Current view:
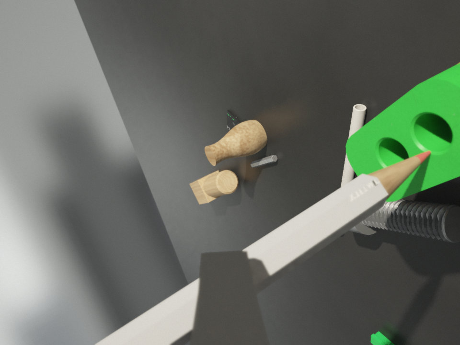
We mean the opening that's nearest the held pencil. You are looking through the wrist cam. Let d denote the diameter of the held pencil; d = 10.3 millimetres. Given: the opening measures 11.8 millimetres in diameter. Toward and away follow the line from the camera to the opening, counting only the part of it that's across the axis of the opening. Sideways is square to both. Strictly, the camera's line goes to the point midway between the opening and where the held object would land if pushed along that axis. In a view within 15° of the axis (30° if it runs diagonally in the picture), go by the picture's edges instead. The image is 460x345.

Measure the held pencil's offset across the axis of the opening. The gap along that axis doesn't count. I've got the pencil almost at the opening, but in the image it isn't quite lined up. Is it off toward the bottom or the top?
bottom
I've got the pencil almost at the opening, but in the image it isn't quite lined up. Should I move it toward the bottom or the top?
top
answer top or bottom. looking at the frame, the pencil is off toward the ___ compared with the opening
bottom
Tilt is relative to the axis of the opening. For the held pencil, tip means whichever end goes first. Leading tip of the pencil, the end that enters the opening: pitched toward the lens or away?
Toward the lens
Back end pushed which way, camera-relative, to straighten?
Toward the camera.
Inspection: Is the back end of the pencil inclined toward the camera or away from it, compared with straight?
The back end is inclined 3.4° away from the camera.
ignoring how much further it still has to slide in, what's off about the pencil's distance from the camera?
it's too far
